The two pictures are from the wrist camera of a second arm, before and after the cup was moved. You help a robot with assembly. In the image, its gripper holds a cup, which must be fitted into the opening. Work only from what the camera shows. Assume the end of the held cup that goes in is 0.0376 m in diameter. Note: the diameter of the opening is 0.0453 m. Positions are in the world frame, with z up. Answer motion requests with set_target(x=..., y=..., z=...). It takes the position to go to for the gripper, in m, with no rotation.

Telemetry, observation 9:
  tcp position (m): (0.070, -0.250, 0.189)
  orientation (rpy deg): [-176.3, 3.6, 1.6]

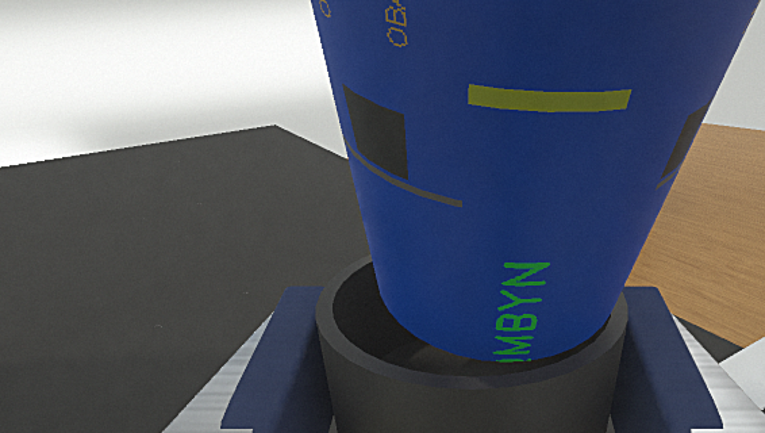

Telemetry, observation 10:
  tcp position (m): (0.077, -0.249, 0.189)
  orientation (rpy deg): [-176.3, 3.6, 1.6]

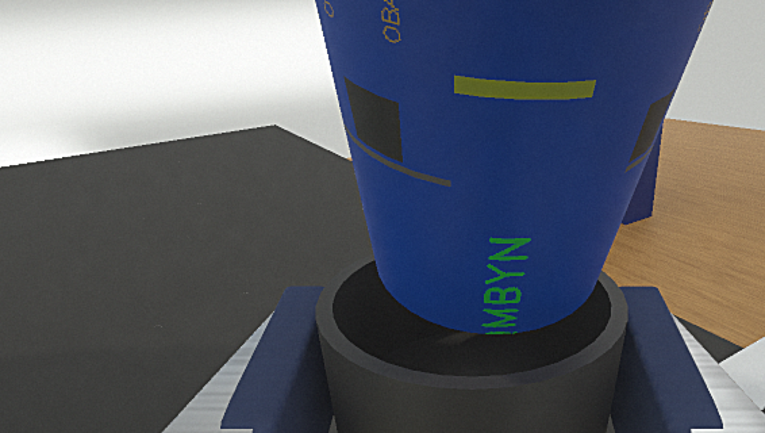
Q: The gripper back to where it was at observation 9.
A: set_target(x=0.070, y=-0.250, z=0.189)
